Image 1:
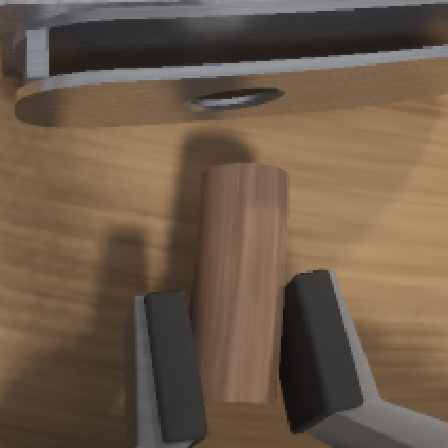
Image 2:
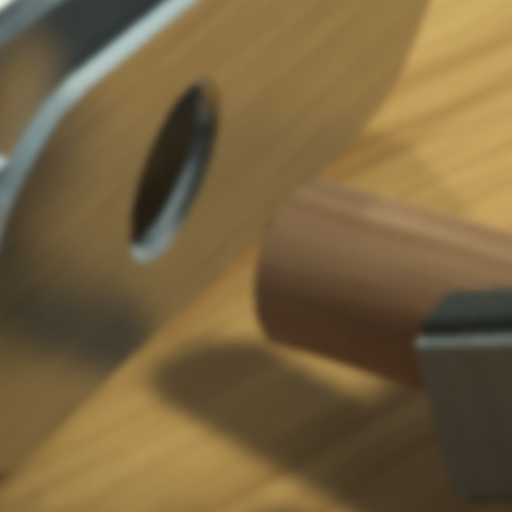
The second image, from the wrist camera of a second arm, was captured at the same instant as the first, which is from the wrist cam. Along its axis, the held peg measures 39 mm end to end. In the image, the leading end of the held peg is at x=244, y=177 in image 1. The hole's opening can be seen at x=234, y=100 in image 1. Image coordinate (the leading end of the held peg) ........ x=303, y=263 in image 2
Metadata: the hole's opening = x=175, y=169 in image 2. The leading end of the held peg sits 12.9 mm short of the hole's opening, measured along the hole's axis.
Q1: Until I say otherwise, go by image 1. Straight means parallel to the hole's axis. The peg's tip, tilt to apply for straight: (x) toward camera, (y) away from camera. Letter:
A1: x
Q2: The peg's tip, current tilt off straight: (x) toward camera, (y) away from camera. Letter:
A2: y
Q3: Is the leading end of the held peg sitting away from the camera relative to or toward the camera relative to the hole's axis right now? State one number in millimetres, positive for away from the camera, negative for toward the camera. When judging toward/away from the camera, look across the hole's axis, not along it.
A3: 6.7
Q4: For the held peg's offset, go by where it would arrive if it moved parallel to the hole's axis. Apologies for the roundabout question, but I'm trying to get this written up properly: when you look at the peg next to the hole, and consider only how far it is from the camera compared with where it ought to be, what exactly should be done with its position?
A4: Move it closer to the camera
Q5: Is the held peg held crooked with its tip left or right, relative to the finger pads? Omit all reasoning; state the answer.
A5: right
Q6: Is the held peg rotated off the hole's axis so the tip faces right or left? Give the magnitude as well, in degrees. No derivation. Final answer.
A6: 7° right
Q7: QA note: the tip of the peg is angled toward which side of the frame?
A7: Right
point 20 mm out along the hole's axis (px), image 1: x=245, y=217
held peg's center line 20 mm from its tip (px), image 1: x=237, y=289
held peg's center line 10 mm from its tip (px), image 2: x=396, y=291
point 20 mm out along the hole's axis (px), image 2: x=377, y=244
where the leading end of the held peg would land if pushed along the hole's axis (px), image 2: x=177, y=215
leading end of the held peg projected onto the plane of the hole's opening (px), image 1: x=237, y=106
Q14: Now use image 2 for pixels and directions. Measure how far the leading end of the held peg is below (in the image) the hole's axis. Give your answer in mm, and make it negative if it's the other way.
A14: 3.9
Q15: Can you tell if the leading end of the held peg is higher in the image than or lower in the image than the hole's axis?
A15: lower
